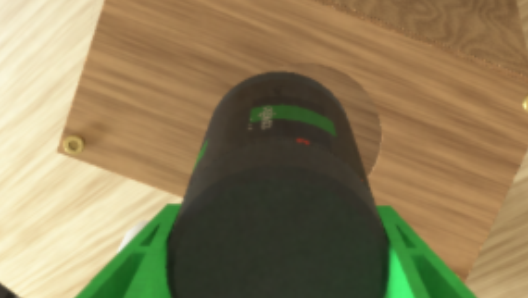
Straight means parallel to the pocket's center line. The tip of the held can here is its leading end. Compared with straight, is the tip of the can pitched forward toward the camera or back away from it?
The tip is pitched forward toward the camera.
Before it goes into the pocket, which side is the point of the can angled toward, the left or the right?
It's angled toward the left.
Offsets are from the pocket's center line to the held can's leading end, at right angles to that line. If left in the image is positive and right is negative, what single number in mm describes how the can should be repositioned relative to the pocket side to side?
-8.4 mm
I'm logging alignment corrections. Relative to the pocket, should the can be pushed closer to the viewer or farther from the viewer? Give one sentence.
It should be pushed farther from the viewer.
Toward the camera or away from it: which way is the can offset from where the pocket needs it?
Toward
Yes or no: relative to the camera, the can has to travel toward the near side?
No
